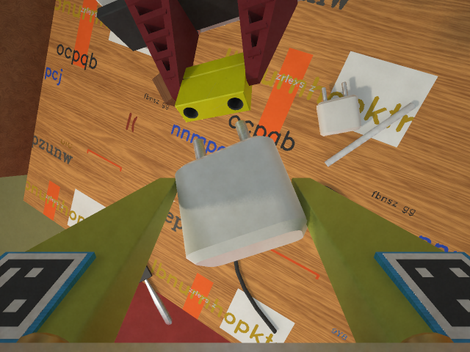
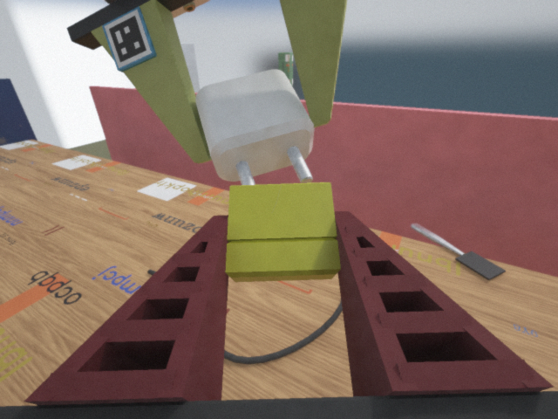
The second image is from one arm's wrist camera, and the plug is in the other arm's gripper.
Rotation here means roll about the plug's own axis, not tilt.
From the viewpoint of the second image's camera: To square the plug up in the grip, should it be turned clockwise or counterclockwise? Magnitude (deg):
Counterclockwise, 18 degrees
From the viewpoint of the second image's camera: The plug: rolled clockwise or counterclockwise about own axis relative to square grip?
Clockwise
